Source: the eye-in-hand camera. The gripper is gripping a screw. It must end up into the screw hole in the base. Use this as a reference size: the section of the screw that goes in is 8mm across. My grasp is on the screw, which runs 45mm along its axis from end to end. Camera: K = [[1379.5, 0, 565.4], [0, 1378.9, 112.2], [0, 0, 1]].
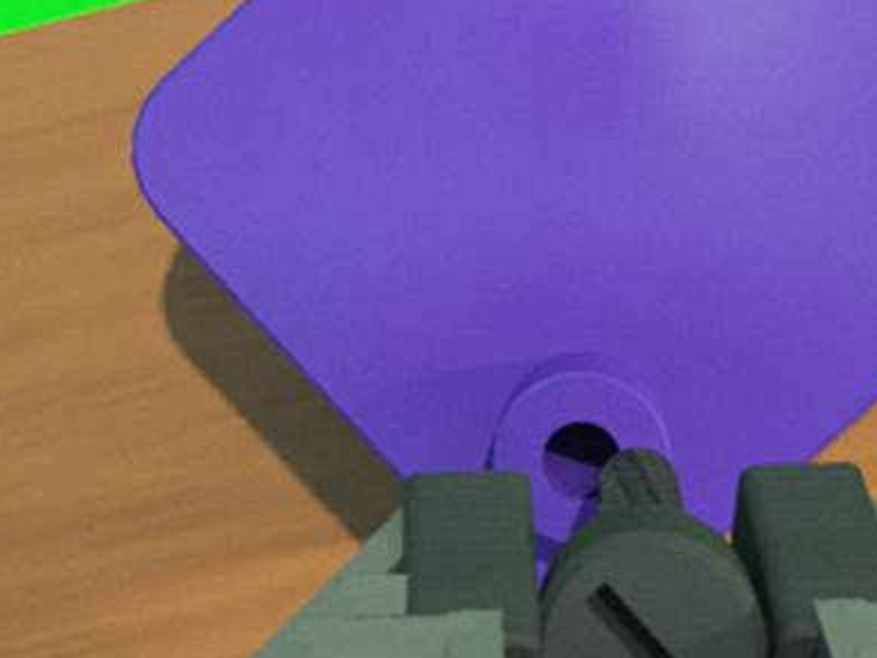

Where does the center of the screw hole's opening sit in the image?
(581, 460)

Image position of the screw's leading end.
(638, 486)

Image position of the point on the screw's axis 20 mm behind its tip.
(642, 543)

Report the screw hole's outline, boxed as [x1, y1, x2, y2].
[541, 421, 621, 499]

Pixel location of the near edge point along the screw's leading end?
(638, 446)

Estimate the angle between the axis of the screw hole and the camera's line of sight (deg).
17.3

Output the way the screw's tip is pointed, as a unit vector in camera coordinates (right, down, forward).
[0.04, 0.04, 1.00]

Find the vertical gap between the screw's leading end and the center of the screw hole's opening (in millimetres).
8.1

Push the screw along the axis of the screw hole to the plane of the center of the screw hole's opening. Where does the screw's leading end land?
(636, 460)

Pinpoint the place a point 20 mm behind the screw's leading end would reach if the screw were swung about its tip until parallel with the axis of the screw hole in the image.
(644, 564)

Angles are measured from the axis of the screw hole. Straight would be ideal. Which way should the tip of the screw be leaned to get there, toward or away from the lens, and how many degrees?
Toward the lens, 5.1°

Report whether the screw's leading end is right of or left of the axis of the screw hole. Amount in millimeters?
5.7 mm right
